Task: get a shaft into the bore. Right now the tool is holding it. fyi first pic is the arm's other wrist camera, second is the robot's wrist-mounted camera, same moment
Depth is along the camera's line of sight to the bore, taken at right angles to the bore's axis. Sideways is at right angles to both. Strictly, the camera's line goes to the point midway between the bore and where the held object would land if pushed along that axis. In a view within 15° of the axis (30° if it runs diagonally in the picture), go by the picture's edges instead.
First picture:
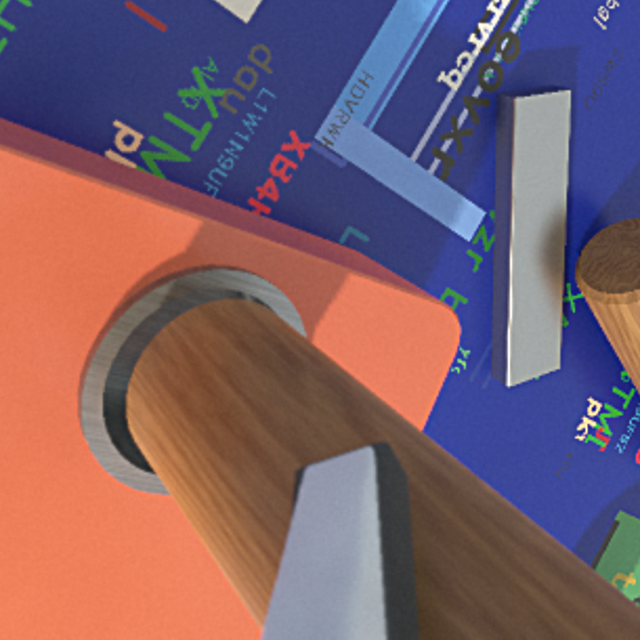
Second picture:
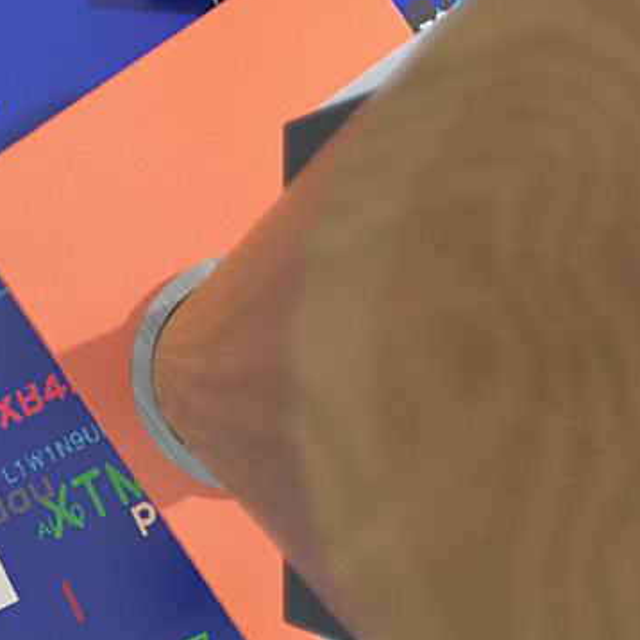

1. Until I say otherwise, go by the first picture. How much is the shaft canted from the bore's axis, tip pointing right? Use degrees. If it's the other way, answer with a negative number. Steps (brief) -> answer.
Tip at [212, 381]
50 mm back along its center line: [359, 540]
If it were straight, that would be at [358, 542]
The difference has a component of 2.0 px right
At about 8.09 px/mm, that's 2.0 / 8.09 = 0.2 mm
Its rear end leans asin(0.2 / 50) = 0° that way
Answer: 0
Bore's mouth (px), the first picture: [202, 383]
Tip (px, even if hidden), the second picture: [244, 371]
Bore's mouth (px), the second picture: [251, 371]
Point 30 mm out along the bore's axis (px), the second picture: [290, 371]
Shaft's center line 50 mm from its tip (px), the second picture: [318, 372]
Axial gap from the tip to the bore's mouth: 1.3 mm
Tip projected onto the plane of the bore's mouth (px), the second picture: [242, 371]
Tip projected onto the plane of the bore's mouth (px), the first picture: [209, 377]
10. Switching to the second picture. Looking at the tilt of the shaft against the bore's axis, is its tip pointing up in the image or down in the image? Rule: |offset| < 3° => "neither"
neither
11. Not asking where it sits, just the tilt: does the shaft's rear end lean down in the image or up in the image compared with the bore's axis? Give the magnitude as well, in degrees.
0°
